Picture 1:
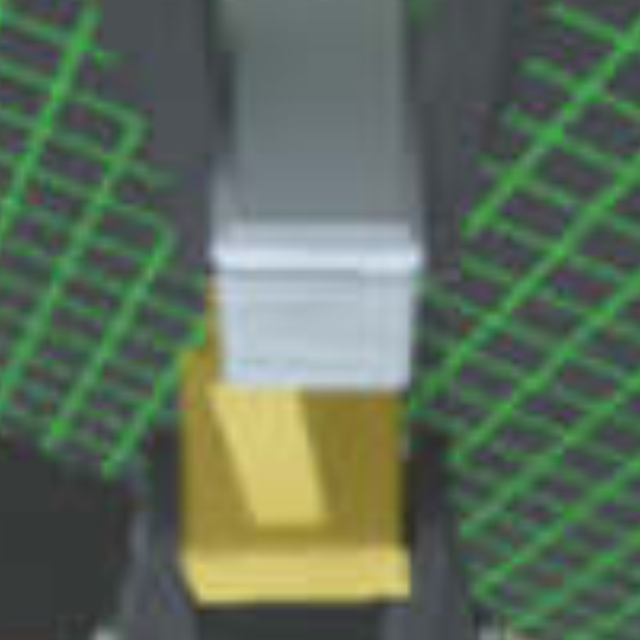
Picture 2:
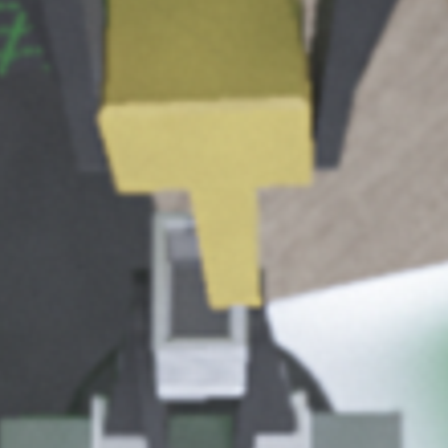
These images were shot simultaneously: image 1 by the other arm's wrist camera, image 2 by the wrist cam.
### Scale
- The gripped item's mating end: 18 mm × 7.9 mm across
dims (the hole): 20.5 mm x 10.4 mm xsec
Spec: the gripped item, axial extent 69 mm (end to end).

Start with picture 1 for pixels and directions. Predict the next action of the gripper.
Swing the gripped item's rear end 4 deg left and 3 deg towards the camera, pivoting on its tip. Move the gripped item 6 mm right. Then push it straight in.
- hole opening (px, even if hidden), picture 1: (317, 254)
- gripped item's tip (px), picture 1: (251, 290)
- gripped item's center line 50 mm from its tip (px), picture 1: (292, 453)
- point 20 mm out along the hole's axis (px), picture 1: (316, 344)
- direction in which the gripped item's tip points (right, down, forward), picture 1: [-0.10, -0.38, -0.92]
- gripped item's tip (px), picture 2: (235, 256)
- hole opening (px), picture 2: (198, 279)
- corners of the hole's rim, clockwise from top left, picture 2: (167, 225), (227, 224), (230, 335), (168, 336)
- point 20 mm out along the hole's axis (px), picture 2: (197, 234)
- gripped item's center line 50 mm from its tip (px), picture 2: (213, 100)
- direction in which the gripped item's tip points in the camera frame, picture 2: [0.11, 0.47, 0.88]
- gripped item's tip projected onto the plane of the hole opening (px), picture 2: (234, 275)
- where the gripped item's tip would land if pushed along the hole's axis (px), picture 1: (249, 247)
